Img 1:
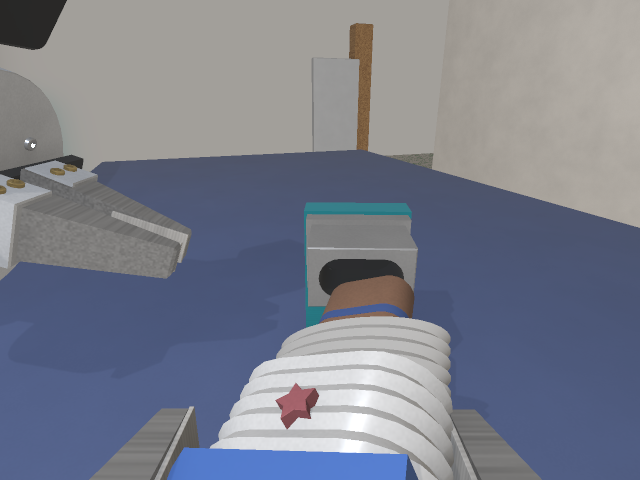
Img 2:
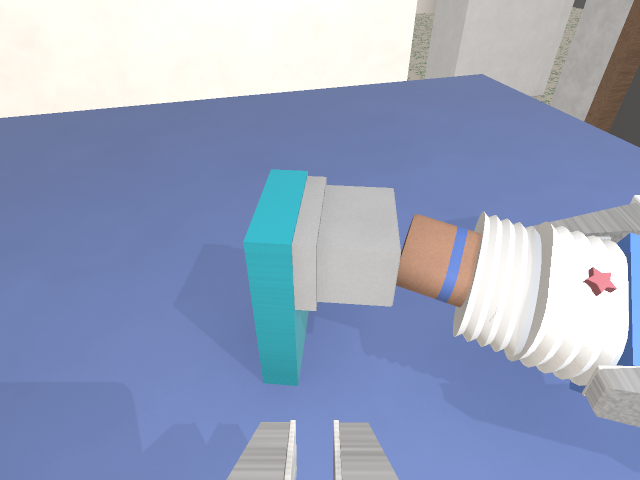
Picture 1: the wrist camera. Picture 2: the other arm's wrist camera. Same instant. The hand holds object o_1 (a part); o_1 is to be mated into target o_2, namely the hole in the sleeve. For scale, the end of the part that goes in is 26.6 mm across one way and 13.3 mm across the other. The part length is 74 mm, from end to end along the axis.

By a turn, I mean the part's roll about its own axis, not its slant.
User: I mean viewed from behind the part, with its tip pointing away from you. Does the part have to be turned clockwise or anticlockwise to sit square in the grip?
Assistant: Clockwise
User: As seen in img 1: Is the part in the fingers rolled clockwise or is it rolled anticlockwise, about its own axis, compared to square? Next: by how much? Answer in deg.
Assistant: 21.9° anticlockwise
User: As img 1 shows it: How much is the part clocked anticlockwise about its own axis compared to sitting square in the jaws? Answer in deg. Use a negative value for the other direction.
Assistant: 21.9
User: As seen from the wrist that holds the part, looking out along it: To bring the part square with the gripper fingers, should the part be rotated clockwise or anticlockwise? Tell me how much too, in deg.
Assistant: 21.9° clockwise
